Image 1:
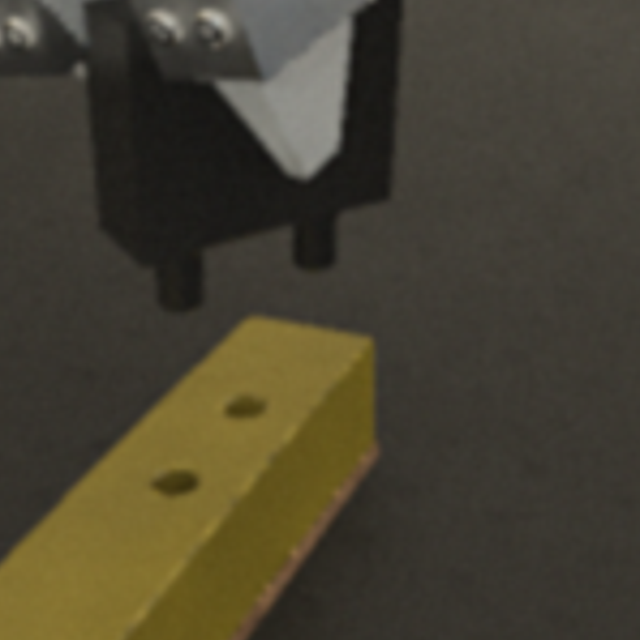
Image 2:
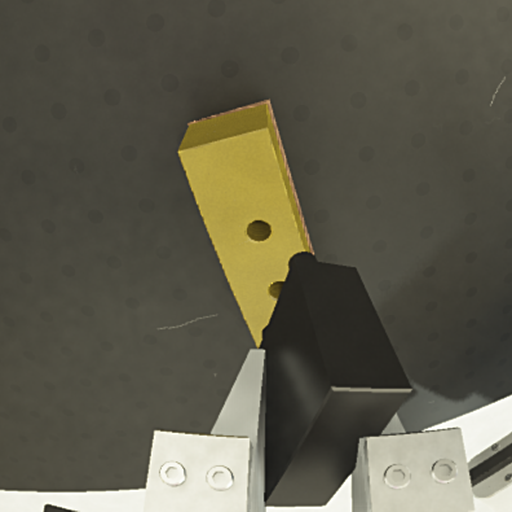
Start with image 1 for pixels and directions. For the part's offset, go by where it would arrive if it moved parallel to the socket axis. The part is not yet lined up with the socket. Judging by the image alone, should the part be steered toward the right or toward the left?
Toward the left
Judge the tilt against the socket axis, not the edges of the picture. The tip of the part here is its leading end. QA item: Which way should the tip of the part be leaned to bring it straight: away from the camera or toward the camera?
The tip should be leaned 5° toward the camera.
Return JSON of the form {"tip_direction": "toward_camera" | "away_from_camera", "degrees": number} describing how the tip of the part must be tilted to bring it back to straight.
{"tip_direction": "toward_camera", "degrees": 5}
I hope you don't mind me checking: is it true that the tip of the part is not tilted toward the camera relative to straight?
Yes
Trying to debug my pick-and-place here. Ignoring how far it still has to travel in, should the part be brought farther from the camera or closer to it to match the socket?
Closer
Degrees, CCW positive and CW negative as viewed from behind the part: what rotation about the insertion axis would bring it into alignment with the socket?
33°
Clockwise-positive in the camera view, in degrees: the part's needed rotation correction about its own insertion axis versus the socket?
-33°
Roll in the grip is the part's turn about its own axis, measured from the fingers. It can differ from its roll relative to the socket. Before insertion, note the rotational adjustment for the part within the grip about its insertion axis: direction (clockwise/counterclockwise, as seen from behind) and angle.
Counterclockwise, 19°
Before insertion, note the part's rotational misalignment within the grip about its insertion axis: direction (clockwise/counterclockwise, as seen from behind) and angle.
Clockwise, 19°
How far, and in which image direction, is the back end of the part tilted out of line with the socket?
3° to the right
